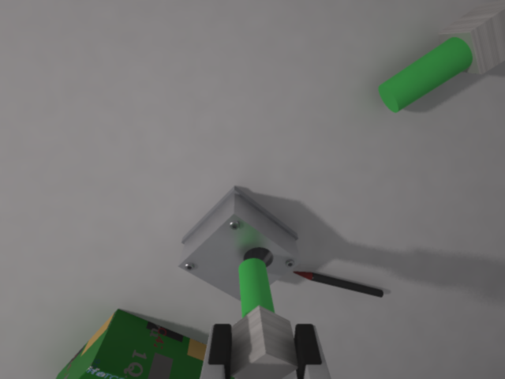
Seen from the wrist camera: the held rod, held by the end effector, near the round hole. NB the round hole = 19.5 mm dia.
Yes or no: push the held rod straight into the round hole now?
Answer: No. Swing the held rod's rear end 4° to the left, pivoting on its tip. Shift the held rod 4.3 mm to the right and 1.3 mm toward the viewer. Then push it straight in.

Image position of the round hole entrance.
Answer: [258, 258]

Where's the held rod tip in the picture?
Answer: [252, 268]

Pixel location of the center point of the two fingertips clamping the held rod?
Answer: [263, 336]

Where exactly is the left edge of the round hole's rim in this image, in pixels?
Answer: [243, 259]

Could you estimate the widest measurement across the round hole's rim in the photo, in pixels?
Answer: 30 px

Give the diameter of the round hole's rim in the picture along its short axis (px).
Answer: 22 px

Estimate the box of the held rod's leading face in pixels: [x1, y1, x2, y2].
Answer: [238, 258, 265, 277]

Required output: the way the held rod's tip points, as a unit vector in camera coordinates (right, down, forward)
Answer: [-0.10, -0.49, 0.87]

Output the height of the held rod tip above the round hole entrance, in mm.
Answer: 6.7 mm

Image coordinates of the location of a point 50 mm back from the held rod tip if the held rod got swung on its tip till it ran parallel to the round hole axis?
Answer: [256, 353]

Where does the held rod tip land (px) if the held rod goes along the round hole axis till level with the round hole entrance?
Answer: [251, 260]
